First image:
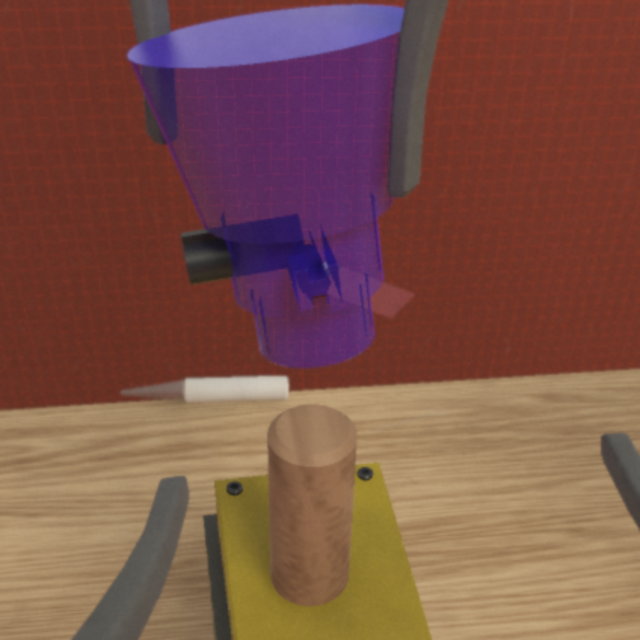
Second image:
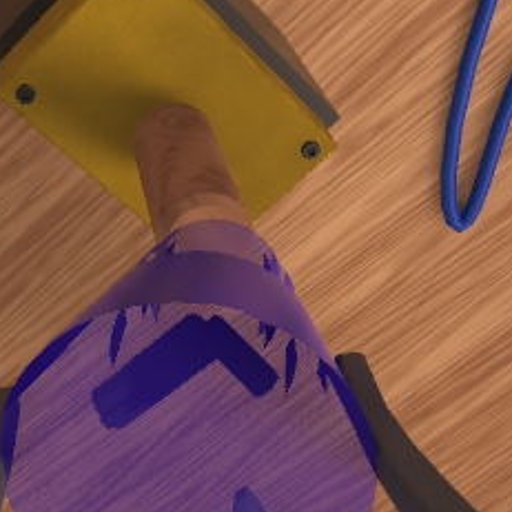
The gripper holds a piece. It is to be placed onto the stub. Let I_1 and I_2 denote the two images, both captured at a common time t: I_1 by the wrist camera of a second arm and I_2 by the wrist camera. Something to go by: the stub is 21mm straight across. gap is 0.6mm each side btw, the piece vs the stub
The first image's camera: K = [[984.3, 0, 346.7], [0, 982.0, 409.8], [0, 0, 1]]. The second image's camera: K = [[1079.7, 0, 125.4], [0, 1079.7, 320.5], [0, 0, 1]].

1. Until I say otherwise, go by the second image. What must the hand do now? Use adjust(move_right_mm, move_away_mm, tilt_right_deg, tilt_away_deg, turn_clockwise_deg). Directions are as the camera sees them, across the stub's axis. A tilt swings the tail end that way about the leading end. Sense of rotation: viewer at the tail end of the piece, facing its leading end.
adjust(0.7, 4.4, 12, 9, 0)
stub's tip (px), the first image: [312, 428]
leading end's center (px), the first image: [317, 341]
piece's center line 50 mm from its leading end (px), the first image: [283, 111]
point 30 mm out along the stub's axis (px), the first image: [314, 325]
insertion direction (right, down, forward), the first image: [-0.04, 0.74, 0.67]
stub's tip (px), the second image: [206, 241]
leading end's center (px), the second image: [215, 278]
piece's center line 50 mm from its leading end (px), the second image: [191, 417]
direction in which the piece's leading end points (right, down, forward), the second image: [0.14, -0.46, 0.87]
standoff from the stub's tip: 22.4 mm
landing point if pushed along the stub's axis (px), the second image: [197, 225]
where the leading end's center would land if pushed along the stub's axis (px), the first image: [315, 415]
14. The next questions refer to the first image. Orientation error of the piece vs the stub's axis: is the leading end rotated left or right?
right
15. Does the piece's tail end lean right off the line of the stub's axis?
no
